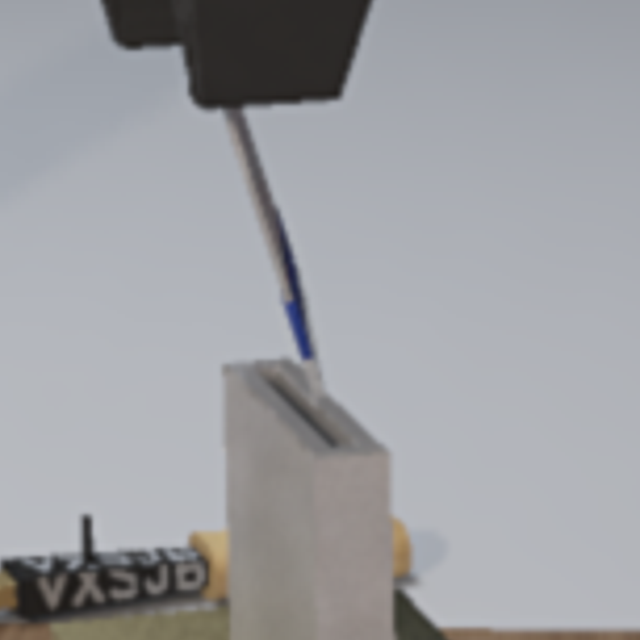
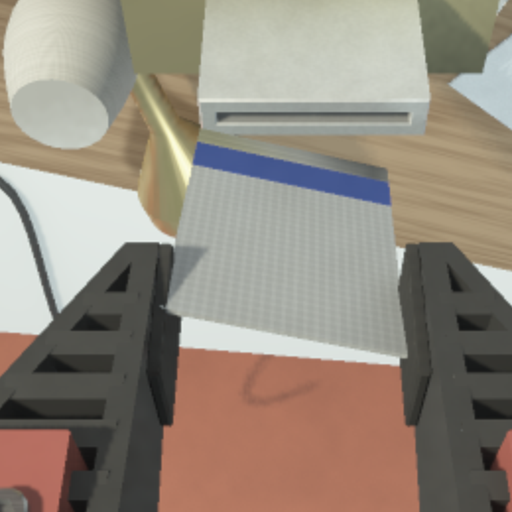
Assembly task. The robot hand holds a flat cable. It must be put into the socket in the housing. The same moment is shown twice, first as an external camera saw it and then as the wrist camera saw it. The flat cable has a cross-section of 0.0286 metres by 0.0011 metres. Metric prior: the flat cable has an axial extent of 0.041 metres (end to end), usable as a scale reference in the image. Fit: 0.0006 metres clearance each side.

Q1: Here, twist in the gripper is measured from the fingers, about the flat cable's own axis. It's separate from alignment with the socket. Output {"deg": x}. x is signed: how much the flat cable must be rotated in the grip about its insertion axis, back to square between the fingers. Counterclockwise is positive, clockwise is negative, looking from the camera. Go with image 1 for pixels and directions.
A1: {"deg": 13}

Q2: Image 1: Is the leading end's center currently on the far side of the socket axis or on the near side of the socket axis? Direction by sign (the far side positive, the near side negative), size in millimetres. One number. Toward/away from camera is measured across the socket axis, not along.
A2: -2.9

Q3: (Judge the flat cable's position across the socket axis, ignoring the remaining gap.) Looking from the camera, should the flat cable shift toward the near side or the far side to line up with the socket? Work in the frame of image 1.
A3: Far side

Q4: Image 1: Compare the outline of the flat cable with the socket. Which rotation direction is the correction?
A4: Counterclockwise

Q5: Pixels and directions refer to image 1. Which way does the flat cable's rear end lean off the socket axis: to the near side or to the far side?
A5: Near side

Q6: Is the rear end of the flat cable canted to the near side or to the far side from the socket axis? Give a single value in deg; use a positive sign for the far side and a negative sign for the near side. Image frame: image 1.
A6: -6

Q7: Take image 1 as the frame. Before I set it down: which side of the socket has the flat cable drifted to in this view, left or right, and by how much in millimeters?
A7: Right, 0.9 millimeters

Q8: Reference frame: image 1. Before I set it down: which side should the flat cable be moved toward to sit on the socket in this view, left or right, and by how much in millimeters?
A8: Left, 0.9 millimeters

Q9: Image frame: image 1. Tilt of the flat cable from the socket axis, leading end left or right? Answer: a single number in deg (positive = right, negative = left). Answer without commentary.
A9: 16

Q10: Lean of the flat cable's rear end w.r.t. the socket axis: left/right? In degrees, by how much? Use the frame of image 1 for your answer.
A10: Left, 16 degrees
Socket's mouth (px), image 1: x=302, y=403
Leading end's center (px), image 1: x=310, y=345
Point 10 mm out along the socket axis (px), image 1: x=300, y=306
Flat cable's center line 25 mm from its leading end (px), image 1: x=234, y=113
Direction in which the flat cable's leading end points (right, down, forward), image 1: [0.32, 0.91, 0.26]
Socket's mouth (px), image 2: x=313, y=118
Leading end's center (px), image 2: x=294, y=151
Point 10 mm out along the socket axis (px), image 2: x=314, y=167
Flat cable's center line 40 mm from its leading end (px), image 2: x=285, y=329
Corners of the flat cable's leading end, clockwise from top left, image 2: x=200, y=128, x=386, y=168, x=384, y=174, x=199, y=134
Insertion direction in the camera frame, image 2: [0.00, -0.81, 0.58]
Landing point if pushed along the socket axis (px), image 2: x=293, y=119
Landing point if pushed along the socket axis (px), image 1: x=311, y=411

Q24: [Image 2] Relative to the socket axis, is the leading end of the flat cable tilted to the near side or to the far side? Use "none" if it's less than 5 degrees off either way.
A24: Far side
